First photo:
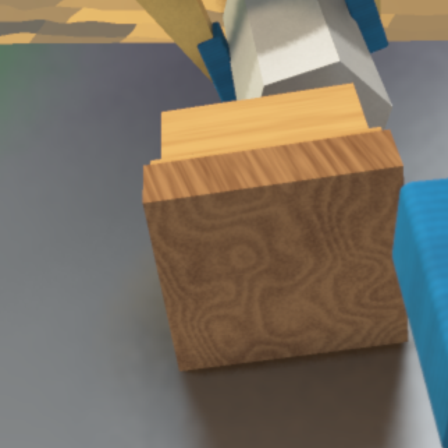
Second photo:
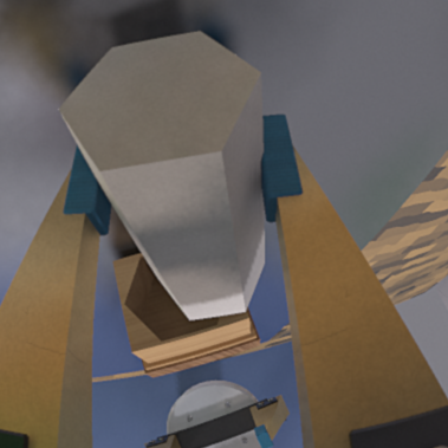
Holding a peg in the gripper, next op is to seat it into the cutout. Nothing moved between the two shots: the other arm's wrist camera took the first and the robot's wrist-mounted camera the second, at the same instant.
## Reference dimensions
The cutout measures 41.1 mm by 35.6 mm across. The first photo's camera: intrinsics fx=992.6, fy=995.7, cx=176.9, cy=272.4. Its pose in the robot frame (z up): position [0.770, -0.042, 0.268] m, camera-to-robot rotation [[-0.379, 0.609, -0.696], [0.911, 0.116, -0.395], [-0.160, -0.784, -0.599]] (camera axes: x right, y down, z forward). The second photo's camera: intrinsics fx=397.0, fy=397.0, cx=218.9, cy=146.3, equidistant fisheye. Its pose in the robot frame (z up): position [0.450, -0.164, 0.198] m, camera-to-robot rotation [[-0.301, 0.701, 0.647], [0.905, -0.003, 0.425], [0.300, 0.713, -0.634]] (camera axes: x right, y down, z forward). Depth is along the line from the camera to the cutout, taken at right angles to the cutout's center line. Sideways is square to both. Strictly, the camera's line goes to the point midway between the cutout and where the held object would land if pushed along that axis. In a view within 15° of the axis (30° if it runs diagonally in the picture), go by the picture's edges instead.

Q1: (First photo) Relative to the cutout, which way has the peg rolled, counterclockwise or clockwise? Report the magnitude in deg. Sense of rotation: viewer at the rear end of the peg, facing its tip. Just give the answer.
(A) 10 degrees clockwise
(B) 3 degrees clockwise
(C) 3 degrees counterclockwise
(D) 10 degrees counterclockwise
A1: A
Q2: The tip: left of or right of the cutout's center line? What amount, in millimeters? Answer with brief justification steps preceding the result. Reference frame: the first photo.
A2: Tip at (318, 130), cutout at (265, 169)
Gap along the axis ≈ 11.0 mm
Pushed straight in, it lands at (324, 153)
Its miss has a component of 60.8 px right
Scale that way ≈ 4.27 px/mm
Offset = 60.8 / 4.27 = 14.2 mm
Answer: 14.2 mm right
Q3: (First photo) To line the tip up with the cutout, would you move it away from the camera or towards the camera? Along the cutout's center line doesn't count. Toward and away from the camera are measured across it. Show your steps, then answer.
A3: The first photo: tip at (318, 130), cutout at (265, 169)
The second photo: tip at (211, 272), cutout at (176, 289)
Let g be the gap along the axis, d the offset away from the first photo's camera, and s the offset to the right in the first photo
s ≈ 14.2 mm
In the first photo it looks 7.2 mm out along the axis: 0.53 g - 0.85 d + 0.05 s = 7.2
In the second photo it looks -0.3 mm out along the axis: 0.38 g + 0.89 d - 0.26 s = -0.3
Solving: g = 10.9 mm, d = -0.8 mm
Answer: Away
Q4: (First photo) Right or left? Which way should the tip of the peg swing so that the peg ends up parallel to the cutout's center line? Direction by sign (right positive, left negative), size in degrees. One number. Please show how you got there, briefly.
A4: Tip at (318, 130)
50 mm back along its center line: (292, 43)
If it were straight, that would be at (295, 43)
The difference has a component of 3.0 px left
At about 3.57 px/mm, that's 3.0 / 3.57 = 0.8 mm
Its rear end leans asin(0.8 / 50) = 1° that way, so its tip points right
Answer: -1
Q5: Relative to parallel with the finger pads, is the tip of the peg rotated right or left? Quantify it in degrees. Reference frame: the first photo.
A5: 1 degree right
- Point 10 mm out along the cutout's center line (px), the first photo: (262, 147)
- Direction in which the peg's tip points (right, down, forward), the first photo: [0.03, 0.60, -0.80]
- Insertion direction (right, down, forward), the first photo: [0.01, 0.61, -0.80]
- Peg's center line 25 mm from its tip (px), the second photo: (201, 241)
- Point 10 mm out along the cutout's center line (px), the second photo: (171, 280)
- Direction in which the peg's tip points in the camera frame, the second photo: [0.10, 0.64, 0.77]
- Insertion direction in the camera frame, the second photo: [0.08, 0.64, 0.76]
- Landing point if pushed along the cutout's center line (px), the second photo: (214, 283)
